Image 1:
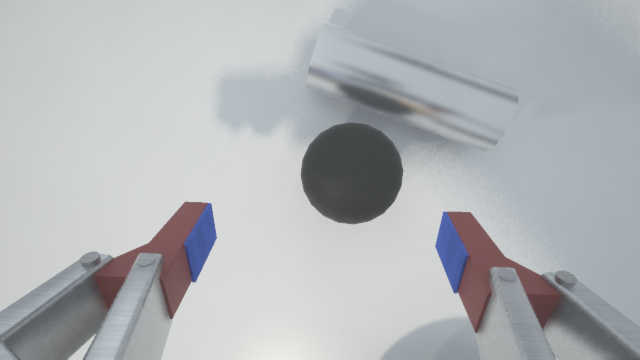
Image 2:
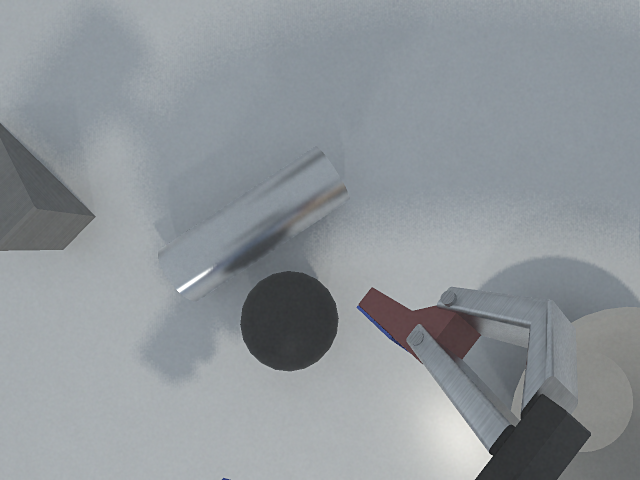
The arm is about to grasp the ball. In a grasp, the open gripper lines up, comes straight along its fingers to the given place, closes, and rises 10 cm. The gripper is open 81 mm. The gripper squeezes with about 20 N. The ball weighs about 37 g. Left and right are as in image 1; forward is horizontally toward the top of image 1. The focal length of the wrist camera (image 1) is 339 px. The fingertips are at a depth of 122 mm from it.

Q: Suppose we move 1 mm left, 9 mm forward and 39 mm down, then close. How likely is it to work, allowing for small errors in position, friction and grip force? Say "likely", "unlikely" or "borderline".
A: borderline

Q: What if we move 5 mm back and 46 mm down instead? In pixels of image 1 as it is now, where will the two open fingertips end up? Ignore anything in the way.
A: [245, 222] and [408, 228]

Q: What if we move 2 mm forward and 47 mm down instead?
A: [244, 207] and [406, 213]
